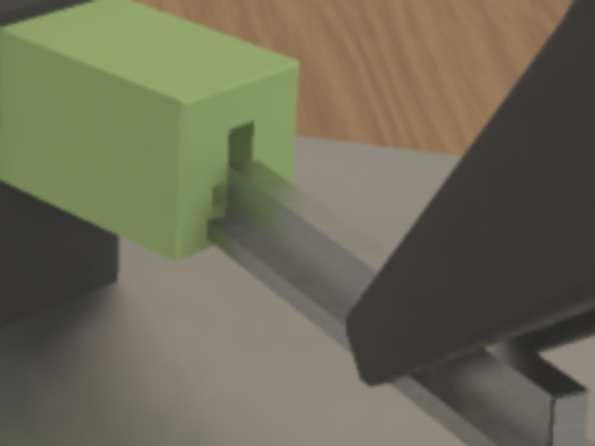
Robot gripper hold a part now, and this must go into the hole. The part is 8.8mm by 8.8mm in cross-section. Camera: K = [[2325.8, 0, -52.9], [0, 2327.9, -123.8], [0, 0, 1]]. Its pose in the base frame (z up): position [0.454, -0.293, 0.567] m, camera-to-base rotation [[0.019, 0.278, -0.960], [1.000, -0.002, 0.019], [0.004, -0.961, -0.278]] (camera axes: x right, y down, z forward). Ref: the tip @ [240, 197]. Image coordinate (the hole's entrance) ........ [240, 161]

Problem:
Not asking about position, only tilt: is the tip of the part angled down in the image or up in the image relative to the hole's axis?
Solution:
up
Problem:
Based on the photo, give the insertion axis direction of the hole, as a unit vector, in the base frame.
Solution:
[-0.78, -0.63, 0.00]
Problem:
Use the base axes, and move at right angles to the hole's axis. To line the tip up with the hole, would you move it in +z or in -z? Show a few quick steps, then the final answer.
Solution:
Move down in the image ≈ -3.8 mm, along [0.32, -0.39, -0.86]
Move away from the camera ≈ -0.8 mm, along [-0.54, 0.67, -0.50]
z: -3.8 × -0.86 + -0.8 × -0.5 = 3.7 mm
Answer: +z
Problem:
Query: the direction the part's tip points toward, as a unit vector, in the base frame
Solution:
[-0.94, -0.32, -0.06]
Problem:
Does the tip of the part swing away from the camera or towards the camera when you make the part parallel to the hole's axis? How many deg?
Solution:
19 deg towards
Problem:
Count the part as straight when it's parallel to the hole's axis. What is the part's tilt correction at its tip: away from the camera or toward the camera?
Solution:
The tip needs 19° toward the camera.
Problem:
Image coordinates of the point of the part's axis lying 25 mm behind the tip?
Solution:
[348, 276]
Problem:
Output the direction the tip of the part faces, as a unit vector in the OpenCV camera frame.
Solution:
[-0.34, -0.21, 0.92]
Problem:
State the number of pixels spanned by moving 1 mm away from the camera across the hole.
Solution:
5.4
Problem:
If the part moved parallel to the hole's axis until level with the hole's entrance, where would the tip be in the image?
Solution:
[231, 193]
